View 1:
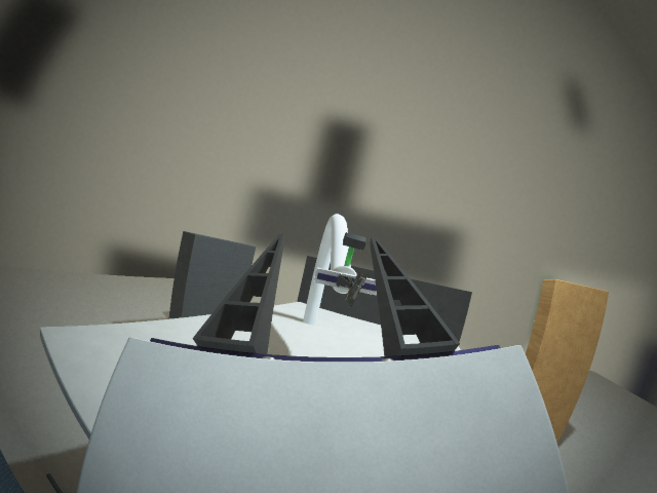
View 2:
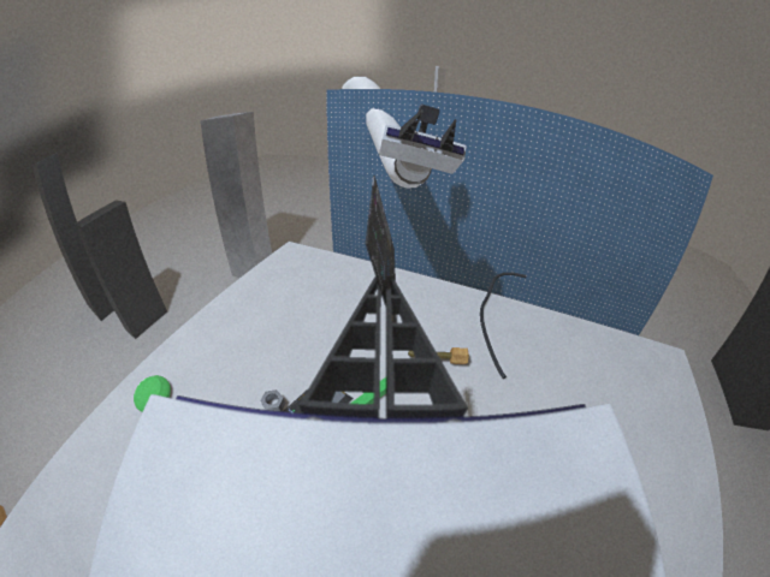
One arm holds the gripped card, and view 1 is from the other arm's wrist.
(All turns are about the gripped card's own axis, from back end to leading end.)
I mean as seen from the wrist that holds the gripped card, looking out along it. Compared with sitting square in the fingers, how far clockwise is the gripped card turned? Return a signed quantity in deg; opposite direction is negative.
-15
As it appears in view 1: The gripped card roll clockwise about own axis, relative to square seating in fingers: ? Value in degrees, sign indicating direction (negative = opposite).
+15
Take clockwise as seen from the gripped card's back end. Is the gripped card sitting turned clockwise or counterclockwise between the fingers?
Counterclockwise
